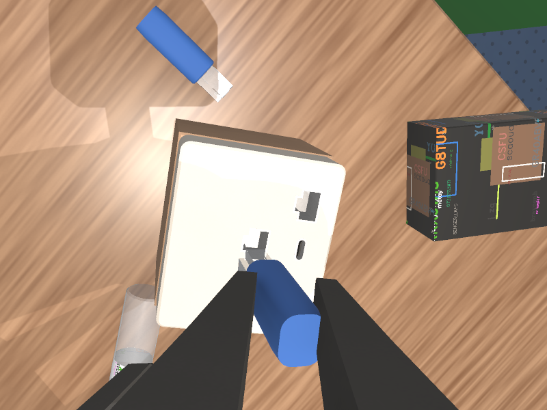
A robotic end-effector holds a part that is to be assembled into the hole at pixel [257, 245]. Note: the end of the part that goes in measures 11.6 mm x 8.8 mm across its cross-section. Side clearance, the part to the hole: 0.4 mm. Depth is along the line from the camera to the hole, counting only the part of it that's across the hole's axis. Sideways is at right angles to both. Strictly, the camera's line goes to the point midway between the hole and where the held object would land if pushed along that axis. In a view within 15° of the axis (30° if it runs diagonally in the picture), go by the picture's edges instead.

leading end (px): (253, 264)
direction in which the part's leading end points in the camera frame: [-0.27, -0.26, 0.93]
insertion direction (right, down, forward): [-0.20, -0.25, 0.95]
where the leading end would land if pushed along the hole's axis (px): (240, 236)

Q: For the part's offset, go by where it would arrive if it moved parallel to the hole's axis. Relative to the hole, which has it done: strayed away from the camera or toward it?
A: toward

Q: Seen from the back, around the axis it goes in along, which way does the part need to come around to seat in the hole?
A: Clockwise

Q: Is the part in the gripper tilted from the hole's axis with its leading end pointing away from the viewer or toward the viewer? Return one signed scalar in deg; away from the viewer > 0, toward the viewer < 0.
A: -2
